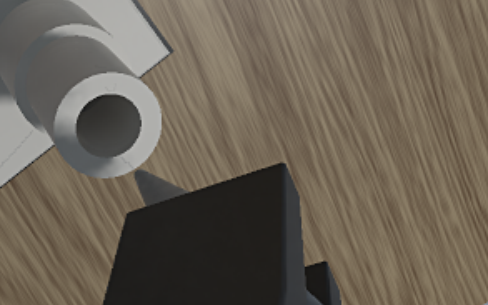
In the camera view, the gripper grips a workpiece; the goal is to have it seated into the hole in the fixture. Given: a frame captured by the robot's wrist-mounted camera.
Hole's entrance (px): (108, 126)
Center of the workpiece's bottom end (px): (139, 174)
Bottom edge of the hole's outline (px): (110, 157)
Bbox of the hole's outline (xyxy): [75, 93, 141, 157]
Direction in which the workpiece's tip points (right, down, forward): [-0.39, -0.34, 0.86]
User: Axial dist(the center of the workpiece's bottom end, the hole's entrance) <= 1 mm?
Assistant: No
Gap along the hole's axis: 7.5 mm
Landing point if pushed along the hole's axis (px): (127, 158)
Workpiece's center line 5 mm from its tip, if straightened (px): (148, 186)
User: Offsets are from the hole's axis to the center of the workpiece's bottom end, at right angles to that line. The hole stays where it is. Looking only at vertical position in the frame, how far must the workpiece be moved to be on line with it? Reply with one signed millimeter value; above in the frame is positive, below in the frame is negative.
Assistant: +5.9 mm
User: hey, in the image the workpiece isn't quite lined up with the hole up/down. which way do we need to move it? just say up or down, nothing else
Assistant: up
